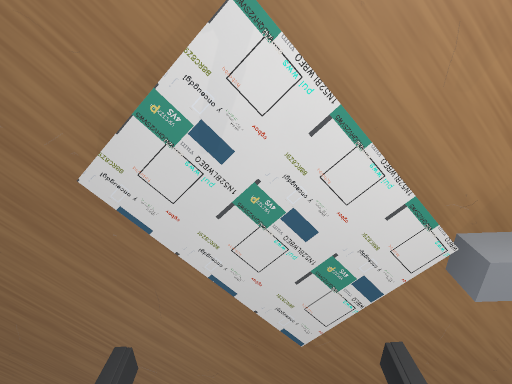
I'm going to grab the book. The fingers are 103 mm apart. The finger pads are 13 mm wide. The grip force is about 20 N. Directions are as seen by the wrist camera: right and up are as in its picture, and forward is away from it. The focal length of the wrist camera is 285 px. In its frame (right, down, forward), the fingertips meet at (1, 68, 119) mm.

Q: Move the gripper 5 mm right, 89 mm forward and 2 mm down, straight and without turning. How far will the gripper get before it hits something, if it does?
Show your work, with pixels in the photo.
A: Path of the gripper's tip: (258, 355) to (264, 288)
Height above the table: 80 mm to 1 mm
After 68 mm, a finger hits the book at (346, 289).
Answer: About 68 mm
